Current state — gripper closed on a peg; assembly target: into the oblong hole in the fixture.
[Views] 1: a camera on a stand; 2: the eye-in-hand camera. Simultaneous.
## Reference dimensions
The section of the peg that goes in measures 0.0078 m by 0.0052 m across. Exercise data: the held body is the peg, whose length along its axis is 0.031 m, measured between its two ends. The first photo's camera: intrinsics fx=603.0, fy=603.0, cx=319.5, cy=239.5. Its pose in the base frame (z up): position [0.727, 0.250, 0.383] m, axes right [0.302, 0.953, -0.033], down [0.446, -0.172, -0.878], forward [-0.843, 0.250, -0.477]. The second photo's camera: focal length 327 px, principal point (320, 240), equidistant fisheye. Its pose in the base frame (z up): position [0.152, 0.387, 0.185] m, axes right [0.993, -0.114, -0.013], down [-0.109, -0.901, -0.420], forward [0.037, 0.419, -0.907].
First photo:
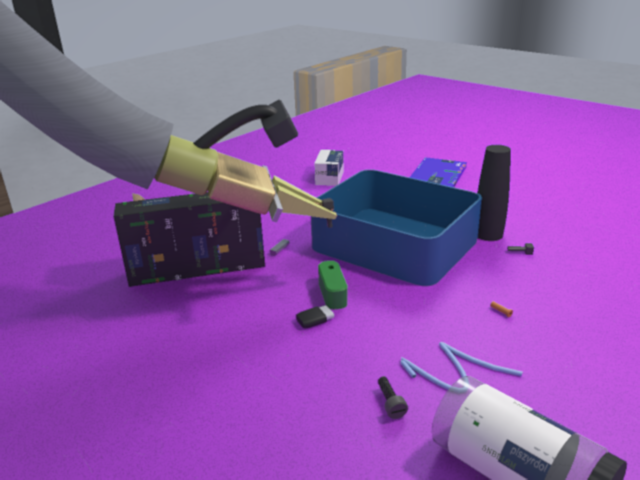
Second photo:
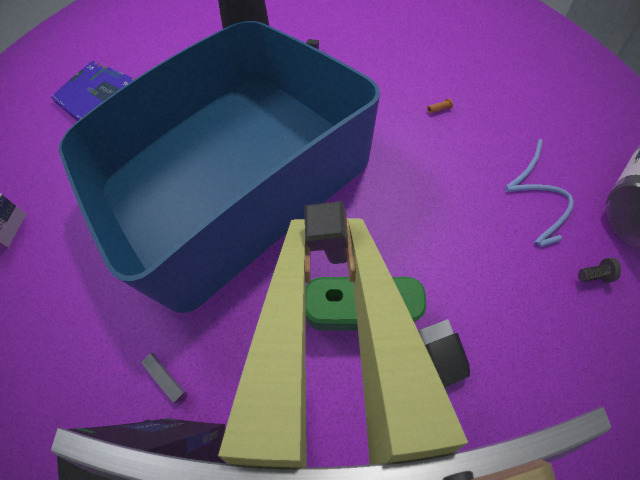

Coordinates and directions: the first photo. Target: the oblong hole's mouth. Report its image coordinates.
(331, 267)
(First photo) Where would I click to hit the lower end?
(329, 226)
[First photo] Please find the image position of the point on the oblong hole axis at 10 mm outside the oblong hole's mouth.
(330, 259)
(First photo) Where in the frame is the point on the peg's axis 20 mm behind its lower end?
(328, 209)
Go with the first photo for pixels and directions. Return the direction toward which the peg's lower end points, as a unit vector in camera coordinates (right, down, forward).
[0.10, 0.94, 0.33]
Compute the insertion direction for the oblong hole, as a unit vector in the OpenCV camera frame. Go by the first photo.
[0.03, 0.88, 0.48]
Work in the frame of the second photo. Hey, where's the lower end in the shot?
(338, 256)
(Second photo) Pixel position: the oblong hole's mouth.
(334, 295)
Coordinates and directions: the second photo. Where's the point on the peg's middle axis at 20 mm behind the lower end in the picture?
(330, 234)
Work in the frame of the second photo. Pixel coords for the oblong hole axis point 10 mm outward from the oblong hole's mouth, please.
(334, 289)
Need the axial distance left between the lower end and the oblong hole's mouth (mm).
52
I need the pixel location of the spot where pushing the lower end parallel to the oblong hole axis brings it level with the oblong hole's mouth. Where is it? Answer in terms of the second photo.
(334, 295)
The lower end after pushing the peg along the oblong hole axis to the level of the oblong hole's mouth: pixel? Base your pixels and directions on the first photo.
(331, 267)
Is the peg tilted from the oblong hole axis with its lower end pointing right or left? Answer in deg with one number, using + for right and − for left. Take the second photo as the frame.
10
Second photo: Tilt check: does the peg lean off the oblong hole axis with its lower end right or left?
Right
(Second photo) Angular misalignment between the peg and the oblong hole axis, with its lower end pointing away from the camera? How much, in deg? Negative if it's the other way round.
3
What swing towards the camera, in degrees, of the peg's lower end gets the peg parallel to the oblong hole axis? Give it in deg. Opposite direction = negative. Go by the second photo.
3
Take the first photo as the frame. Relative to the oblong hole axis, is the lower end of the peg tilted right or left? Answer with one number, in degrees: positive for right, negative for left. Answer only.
4
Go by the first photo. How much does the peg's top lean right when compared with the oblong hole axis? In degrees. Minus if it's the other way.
-4
